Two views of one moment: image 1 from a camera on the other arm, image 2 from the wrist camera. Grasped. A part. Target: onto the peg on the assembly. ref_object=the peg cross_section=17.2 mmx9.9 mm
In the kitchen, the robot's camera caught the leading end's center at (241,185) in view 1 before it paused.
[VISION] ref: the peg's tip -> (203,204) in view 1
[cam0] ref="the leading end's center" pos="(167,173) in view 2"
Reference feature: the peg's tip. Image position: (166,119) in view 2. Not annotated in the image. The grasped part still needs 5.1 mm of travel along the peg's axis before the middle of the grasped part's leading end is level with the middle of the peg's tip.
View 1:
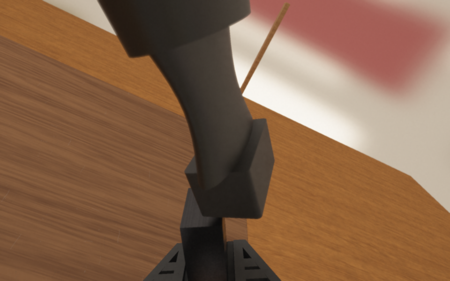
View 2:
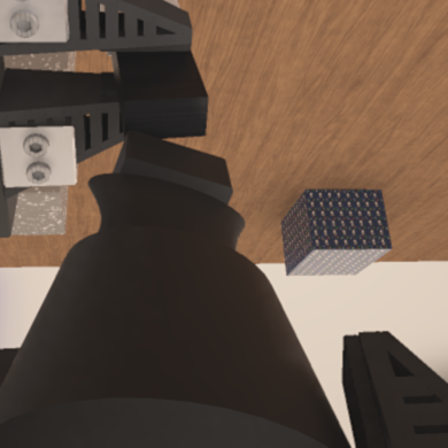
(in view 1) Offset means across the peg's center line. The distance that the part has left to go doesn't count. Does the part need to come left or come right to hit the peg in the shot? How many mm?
Left, 10 mm
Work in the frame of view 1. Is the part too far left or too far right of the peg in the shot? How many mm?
Right, 10 mm
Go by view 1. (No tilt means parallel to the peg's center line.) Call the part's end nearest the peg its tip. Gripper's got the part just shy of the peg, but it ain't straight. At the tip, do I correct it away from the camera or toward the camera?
Toward
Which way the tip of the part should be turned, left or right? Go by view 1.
It should be turned to the left.
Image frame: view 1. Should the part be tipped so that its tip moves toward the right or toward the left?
Its tip should move toward the left.
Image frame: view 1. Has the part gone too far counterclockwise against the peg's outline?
No
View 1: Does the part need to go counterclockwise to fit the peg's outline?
Yes
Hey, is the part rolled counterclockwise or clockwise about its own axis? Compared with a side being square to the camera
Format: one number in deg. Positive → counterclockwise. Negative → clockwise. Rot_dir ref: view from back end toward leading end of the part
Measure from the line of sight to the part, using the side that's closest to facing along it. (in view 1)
-24
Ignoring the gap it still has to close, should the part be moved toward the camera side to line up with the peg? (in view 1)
No
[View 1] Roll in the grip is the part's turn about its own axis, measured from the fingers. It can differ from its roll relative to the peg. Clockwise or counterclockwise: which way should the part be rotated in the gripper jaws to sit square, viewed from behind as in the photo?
Counterclockwise
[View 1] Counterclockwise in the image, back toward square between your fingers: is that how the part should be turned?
Yes
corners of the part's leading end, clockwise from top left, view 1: (226,161), (275,159), (261,220), (200,217)
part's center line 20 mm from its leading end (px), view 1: (220,114)
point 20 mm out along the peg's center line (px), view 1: (195,132)
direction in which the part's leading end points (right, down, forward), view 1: [0.26, 0.85, 0.47]
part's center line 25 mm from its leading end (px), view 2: (170,240)
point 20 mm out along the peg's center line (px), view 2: (182,180)
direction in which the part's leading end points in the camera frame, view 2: [-0.09, -0.36, 0.93]
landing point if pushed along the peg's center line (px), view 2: (163,158)
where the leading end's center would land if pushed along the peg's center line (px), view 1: (242,202)
